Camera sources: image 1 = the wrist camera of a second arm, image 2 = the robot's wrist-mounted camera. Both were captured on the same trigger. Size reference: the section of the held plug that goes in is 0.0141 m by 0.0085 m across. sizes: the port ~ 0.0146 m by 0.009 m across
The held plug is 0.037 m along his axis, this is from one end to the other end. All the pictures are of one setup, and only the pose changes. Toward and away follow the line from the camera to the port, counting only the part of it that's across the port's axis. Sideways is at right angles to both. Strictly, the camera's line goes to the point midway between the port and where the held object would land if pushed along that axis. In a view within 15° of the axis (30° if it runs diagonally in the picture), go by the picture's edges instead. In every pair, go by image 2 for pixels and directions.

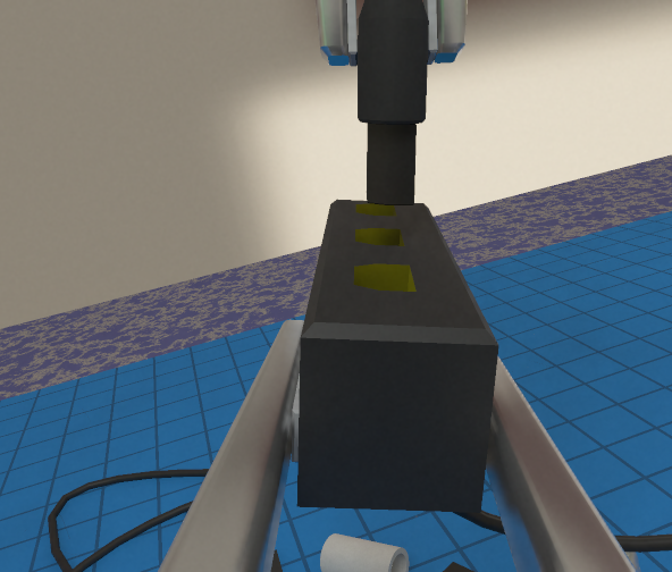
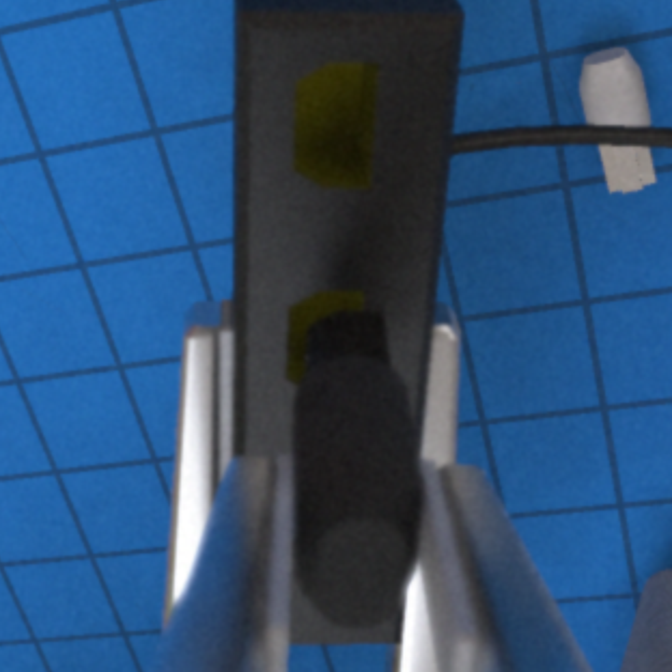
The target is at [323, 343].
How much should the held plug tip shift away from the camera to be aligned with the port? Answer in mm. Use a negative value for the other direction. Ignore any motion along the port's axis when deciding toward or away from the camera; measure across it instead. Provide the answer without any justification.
1.3

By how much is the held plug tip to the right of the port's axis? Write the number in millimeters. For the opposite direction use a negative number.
1.9
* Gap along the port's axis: 7.0 mm

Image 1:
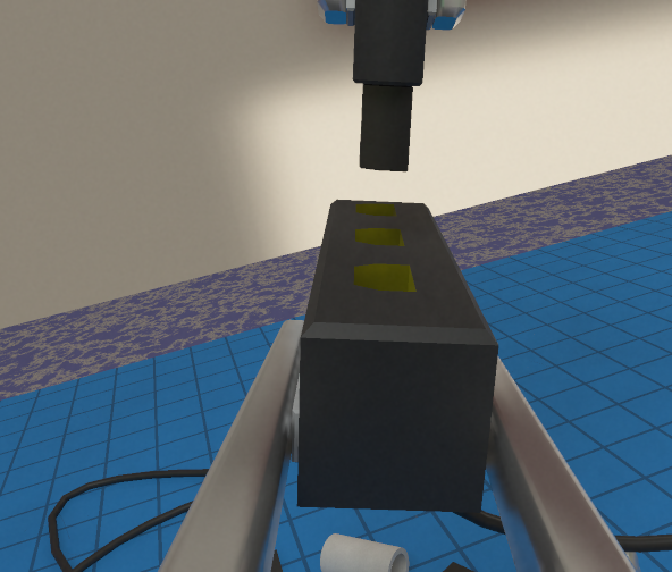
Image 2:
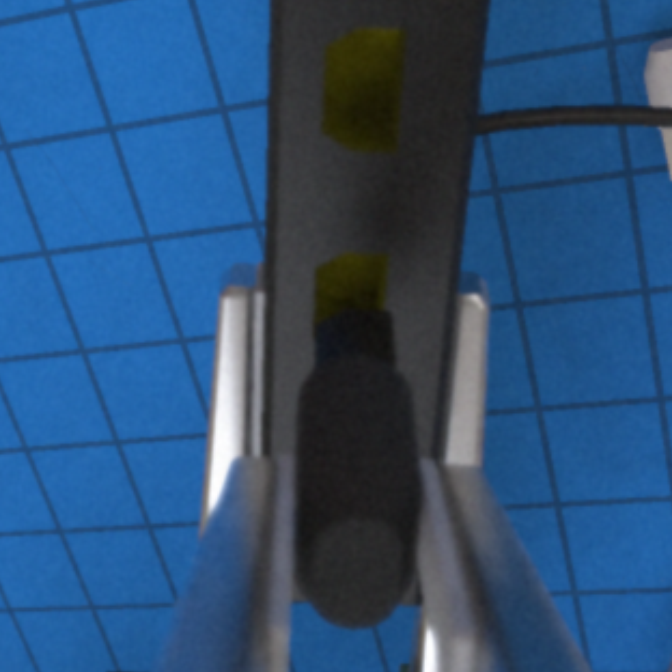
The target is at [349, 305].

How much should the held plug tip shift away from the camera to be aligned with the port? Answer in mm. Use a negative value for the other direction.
0.0

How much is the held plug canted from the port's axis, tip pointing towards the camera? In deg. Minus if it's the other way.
0.0

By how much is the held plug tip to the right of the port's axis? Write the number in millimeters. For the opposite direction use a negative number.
0.0
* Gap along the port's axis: 13.3 mm

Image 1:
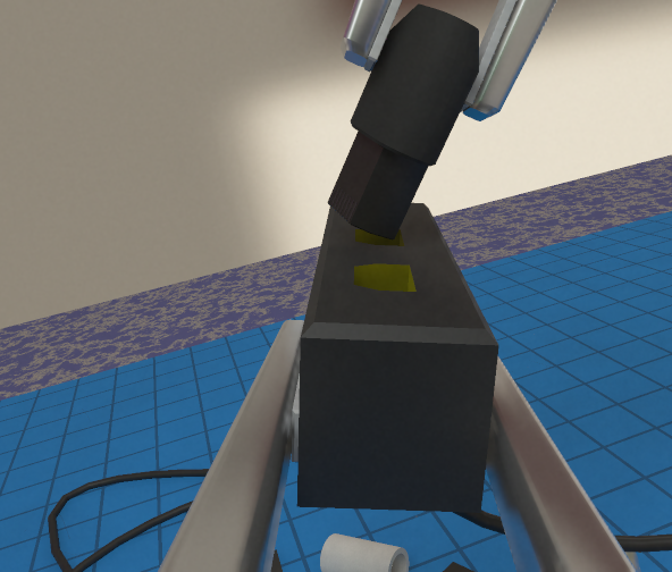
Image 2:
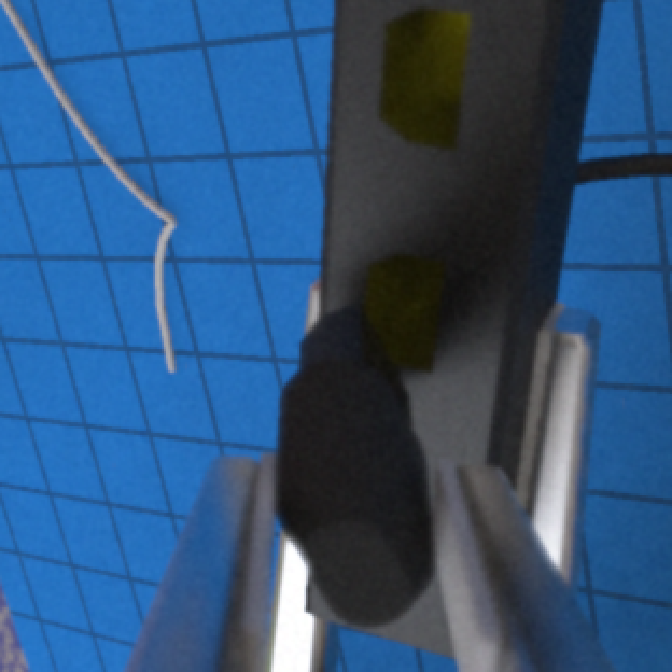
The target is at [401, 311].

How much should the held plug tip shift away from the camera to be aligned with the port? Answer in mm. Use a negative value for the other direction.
-6.9

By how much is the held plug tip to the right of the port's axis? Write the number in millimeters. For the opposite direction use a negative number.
-1.2
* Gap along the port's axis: 4.2 mm

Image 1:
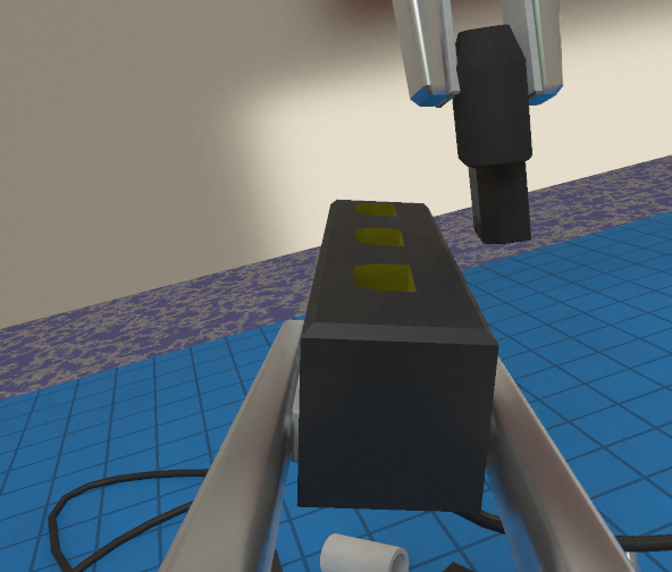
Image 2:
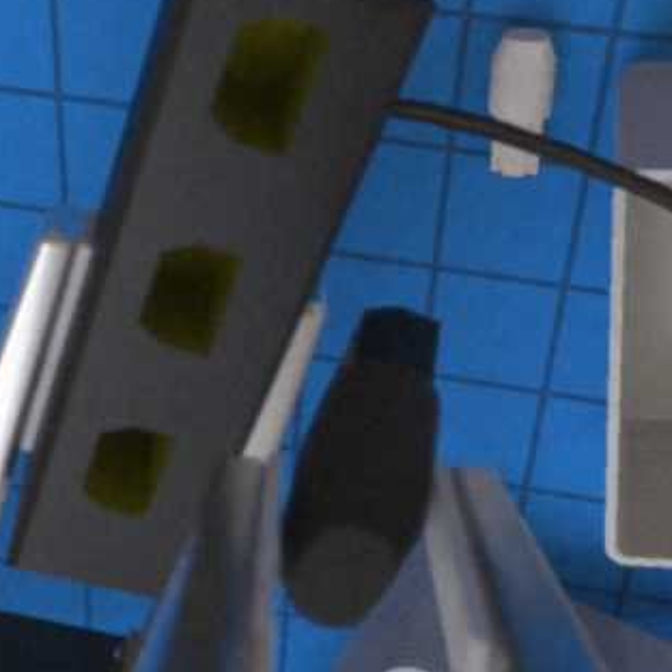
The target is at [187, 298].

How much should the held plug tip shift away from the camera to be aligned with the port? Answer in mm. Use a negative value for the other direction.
-7.6

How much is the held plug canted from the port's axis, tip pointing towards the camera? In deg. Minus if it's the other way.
-3.6

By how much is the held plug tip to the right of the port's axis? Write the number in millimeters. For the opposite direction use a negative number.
22.0
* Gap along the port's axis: 1.2 mm

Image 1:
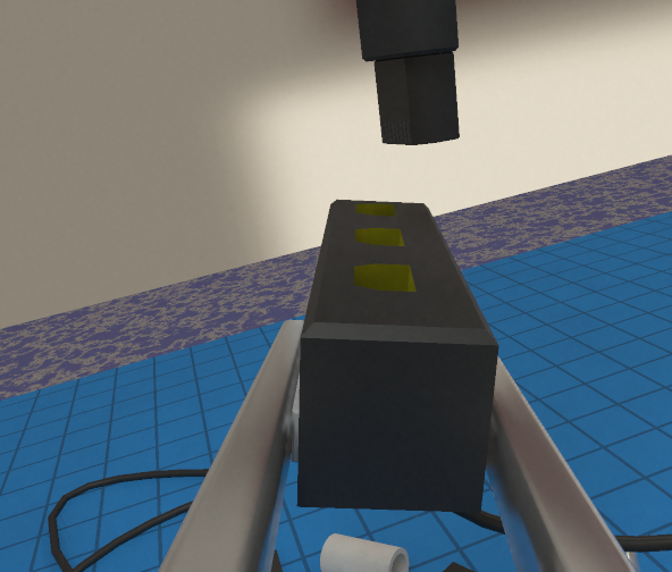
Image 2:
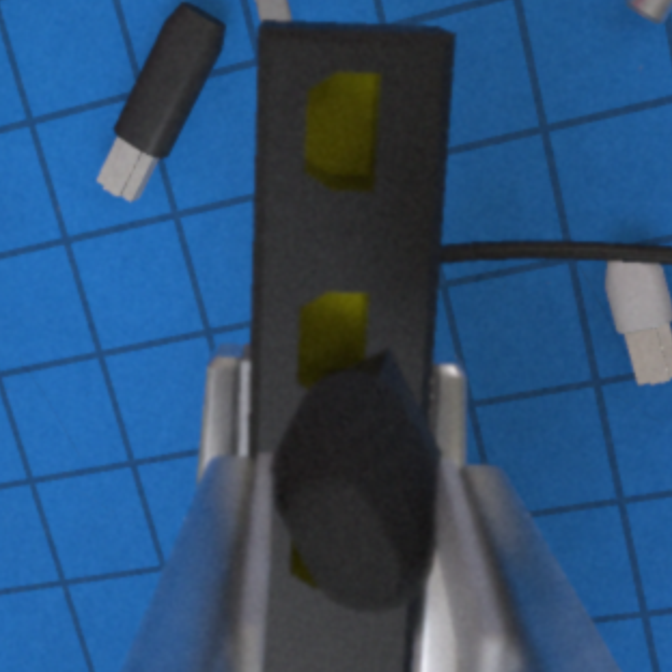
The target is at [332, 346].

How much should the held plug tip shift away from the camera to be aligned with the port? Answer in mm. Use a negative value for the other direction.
-3.8

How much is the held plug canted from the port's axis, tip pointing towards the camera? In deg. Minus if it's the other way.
-1.3

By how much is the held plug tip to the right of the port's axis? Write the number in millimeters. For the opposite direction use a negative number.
5.2
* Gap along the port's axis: 18.3 mm

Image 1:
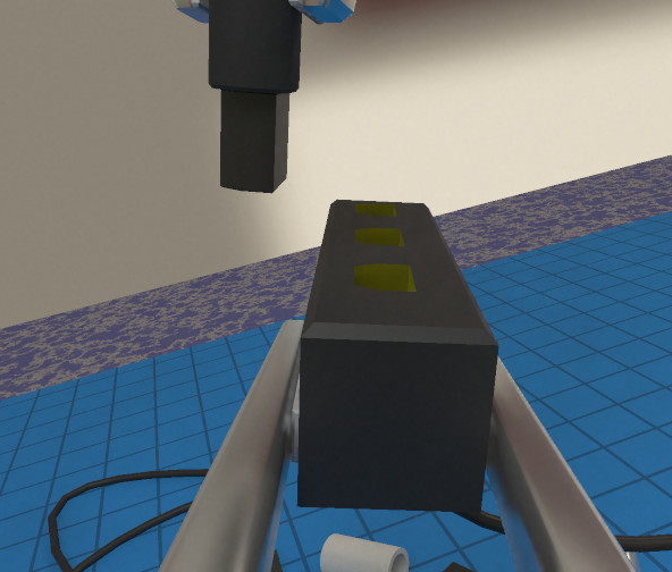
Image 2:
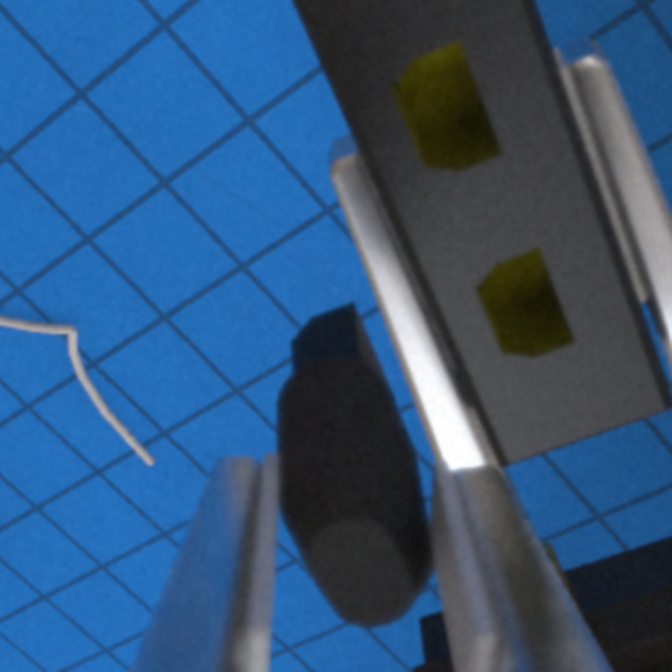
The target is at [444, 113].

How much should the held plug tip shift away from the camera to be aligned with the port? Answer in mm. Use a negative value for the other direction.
-23.4

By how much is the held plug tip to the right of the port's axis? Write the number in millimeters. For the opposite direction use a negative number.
-15.5
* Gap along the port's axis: 11.8 mm
